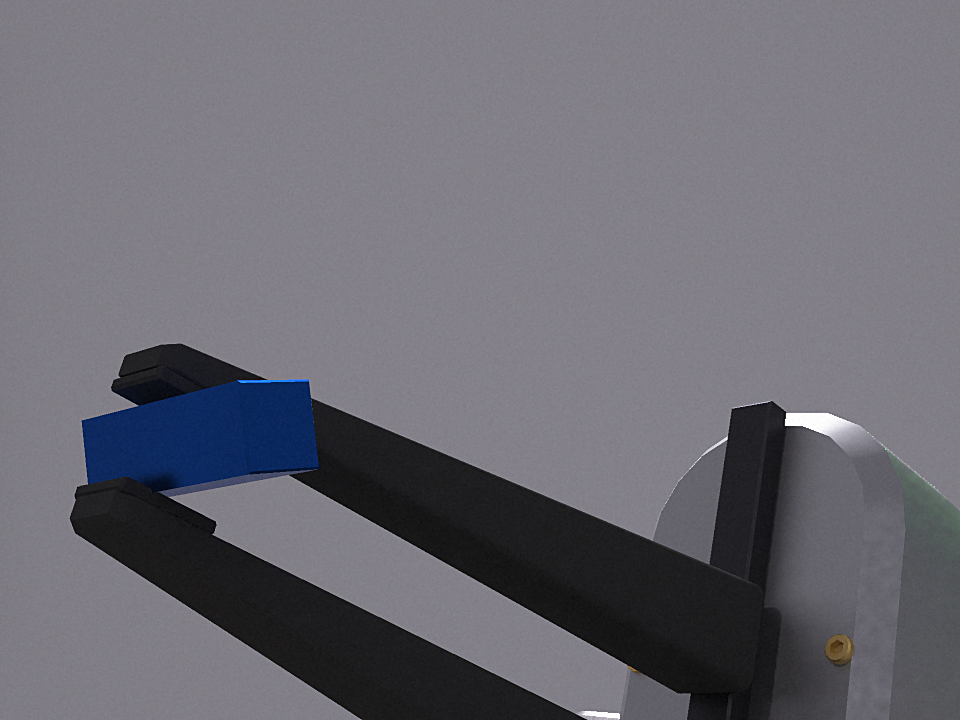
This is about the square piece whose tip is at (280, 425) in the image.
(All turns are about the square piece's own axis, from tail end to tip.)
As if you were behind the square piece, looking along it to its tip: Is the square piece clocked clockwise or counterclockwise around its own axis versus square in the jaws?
Clockwise
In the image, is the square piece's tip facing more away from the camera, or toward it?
Toward
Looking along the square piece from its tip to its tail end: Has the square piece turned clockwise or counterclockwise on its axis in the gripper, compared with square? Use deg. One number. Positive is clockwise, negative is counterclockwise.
-27.4
